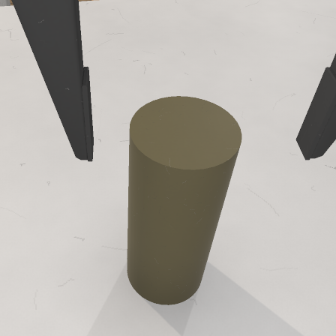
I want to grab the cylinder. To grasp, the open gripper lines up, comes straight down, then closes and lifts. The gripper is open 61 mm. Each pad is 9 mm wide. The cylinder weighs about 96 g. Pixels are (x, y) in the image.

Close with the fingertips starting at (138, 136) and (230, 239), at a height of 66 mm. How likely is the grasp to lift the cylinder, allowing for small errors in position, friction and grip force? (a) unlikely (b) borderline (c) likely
c
